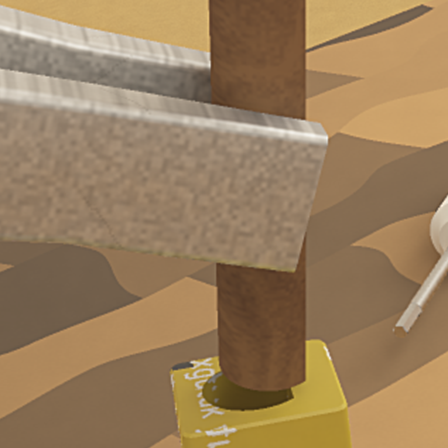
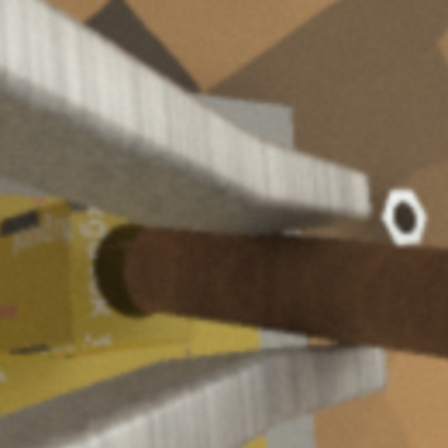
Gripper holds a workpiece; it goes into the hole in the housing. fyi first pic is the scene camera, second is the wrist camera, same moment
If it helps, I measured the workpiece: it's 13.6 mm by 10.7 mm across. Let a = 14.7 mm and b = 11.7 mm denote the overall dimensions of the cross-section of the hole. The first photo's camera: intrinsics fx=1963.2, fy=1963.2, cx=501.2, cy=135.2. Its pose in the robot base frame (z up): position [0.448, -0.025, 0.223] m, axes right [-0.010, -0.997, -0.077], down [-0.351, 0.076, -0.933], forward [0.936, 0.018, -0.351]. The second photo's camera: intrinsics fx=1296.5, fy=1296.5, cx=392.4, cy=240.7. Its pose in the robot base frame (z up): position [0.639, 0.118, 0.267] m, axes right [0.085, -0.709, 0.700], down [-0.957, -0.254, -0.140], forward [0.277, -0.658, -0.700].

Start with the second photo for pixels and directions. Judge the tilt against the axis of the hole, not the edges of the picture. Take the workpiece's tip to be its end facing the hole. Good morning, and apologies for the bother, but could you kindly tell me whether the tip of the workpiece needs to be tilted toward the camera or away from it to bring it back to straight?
Away

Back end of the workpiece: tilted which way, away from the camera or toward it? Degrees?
Away from the camera, 2°

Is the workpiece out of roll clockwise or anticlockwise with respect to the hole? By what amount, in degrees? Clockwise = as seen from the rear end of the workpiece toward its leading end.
2° anticlockwise

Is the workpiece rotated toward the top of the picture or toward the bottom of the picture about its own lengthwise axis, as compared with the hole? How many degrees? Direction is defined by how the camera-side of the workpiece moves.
2° down

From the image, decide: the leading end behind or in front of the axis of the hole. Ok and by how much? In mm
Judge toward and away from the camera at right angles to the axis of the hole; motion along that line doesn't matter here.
2.2 mm behind

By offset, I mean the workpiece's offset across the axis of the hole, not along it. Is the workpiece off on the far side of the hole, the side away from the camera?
Yes

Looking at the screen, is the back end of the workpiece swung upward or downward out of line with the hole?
downward

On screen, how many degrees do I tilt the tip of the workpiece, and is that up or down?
12°, down

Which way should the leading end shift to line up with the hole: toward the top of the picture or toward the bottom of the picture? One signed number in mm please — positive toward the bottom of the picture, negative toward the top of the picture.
-0.5
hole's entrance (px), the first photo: [255, 384]
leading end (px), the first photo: [269, 359]
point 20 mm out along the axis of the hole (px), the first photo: [237, 249]
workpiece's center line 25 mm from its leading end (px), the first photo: [267, 204]
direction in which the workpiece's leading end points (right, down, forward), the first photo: [-0.05, 0.86, 0.51]
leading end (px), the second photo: [160, 268]
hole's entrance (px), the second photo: [135, 270]
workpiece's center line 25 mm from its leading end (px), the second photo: [275, 282]
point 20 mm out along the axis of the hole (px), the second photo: [214, 252]
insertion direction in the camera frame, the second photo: [-0.70, 0.14, 0.70]
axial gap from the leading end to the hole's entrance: 3.4 mm
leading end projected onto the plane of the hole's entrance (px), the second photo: [147, 270]
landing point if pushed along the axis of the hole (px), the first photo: [272, 381]
